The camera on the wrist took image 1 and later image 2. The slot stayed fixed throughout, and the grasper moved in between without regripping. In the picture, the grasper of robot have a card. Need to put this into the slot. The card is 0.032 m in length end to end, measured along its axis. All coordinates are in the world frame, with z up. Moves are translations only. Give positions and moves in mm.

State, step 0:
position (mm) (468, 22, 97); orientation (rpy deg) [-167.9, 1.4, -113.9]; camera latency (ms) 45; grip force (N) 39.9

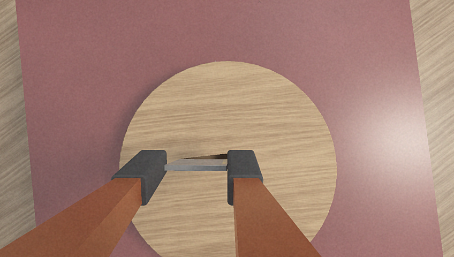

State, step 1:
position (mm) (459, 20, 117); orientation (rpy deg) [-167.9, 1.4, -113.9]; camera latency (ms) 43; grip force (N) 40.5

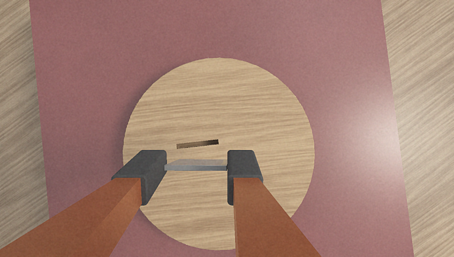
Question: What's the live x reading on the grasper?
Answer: 459
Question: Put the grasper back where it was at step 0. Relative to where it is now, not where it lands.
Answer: (9, 2, -20)
